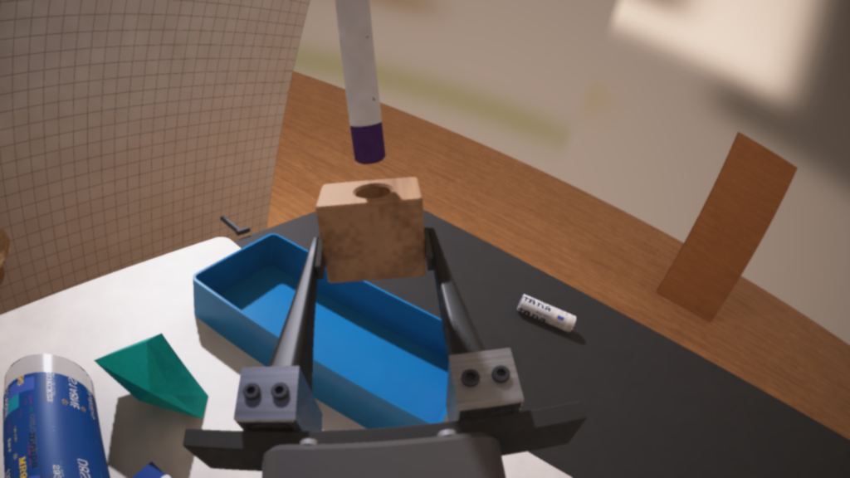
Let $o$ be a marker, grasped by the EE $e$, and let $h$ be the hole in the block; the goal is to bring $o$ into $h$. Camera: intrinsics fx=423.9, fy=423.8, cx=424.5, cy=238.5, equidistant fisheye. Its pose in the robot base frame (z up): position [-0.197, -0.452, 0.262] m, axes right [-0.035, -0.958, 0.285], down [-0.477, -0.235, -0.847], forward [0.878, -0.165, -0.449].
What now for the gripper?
Swing the marker's tail end 2° to the right, pivoting on its leading end. Move the marker 5.2 mm toward the viewer. Then push it straight in.

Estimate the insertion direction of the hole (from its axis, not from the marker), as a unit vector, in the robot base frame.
[0.00, -0.32, -0.95]

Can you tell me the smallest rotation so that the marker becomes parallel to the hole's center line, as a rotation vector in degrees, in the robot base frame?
[2, 0, 0]

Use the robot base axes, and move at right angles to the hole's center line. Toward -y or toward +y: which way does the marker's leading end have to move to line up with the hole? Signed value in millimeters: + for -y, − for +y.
0.5

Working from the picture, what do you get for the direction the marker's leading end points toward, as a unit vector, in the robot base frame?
[0.00, -0.36, -0.93]

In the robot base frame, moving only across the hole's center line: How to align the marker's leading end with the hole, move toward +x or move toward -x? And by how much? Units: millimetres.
-x, 5.2 mm

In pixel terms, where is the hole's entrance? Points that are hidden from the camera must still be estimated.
(373, 190)

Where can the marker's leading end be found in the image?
(370, 159)

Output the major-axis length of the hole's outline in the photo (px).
35 px

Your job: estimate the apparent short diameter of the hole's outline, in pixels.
13 px

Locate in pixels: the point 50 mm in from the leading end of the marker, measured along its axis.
(355, 29)

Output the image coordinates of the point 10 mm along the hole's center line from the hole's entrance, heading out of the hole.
(370, 165)

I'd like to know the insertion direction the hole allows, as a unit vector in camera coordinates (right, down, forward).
[0.04, 0.88, 0.48]

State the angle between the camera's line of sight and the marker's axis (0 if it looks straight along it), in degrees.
73°

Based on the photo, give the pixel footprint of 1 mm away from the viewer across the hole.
1.0

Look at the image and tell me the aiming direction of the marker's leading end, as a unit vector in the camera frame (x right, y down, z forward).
[0.07, 0.87, 0.48]

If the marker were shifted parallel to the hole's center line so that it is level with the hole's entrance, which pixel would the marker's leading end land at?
(372, 185)
